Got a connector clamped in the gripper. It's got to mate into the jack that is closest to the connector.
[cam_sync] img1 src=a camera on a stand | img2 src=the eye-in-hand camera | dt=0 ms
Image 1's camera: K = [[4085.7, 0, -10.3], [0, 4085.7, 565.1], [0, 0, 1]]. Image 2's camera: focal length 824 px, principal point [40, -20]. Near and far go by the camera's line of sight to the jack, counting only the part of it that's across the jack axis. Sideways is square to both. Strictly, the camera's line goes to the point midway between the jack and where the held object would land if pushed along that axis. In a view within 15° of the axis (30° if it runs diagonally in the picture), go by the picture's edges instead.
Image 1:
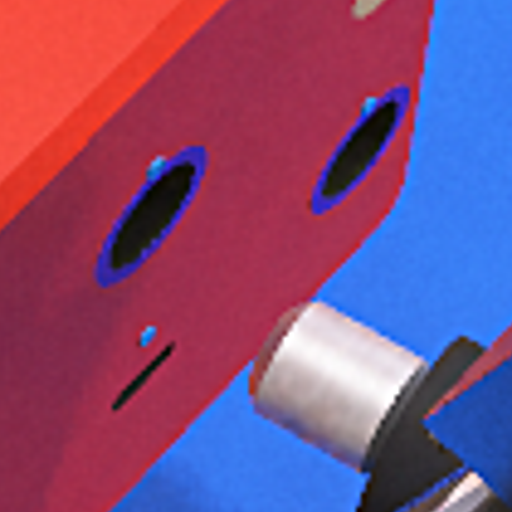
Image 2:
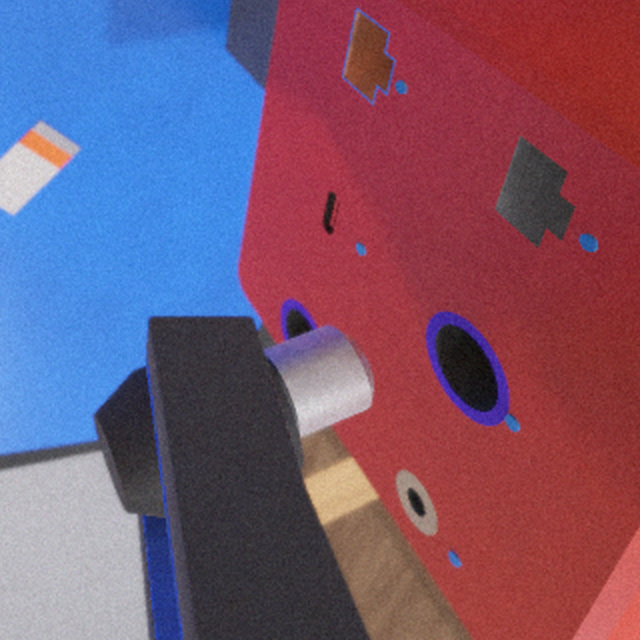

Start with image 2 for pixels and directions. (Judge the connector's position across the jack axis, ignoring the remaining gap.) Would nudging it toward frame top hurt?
Yes
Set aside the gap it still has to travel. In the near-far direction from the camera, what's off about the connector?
It's too far from the camera.
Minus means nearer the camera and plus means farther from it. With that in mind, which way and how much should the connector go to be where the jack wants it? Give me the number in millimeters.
-1.4 mm
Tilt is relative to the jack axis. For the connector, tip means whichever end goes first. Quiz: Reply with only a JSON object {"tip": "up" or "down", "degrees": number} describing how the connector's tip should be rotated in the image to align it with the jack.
{"tip": "down", "degrees": 4}
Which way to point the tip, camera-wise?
Away from the camera.
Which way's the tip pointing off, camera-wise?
Toward the camera.
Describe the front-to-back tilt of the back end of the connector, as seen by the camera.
Leaning away from the camera
